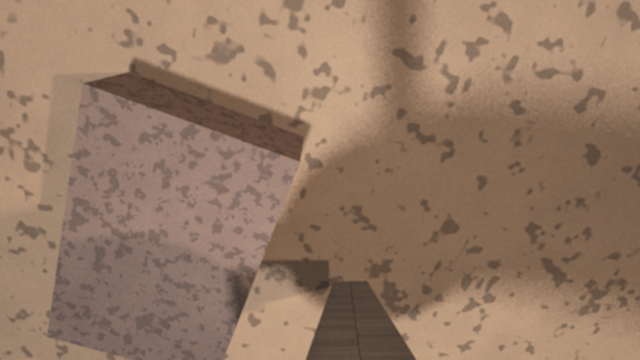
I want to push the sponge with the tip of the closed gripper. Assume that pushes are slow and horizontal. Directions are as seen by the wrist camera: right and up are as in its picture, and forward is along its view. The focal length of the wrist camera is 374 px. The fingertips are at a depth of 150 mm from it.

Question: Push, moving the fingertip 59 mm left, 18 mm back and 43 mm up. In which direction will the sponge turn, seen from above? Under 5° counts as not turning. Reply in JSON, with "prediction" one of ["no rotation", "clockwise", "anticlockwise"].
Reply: {"prediction": "anticlockwise"}

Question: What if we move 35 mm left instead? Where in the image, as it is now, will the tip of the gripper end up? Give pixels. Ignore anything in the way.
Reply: [261, 293]
